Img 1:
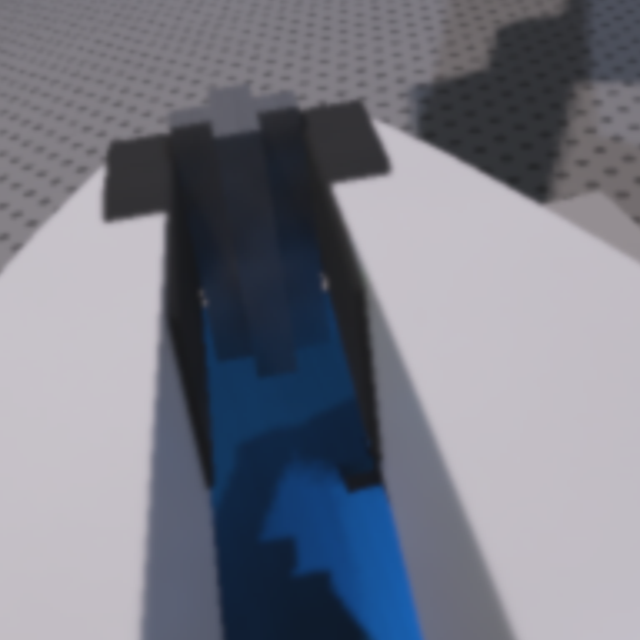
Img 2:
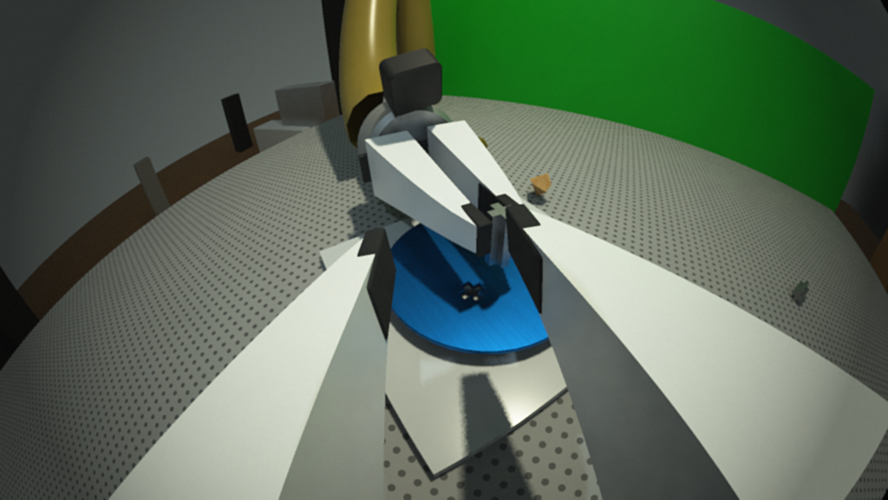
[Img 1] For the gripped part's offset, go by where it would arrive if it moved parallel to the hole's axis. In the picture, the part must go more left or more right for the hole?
More right
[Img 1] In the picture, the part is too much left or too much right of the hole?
Too much left
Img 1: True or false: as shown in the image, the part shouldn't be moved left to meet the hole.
True
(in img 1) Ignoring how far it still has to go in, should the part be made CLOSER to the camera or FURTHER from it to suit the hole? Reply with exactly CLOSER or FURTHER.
CLOSER
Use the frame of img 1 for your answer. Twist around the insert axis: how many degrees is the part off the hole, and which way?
6.0°, clockwise
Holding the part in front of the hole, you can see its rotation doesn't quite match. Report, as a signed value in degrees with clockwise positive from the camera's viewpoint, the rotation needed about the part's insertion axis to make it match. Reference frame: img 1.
-6.0 degrees
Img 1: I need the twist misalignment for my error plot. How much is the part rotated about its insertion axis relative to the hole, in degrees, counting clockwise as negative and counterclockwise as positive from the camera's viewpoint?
-6.0°
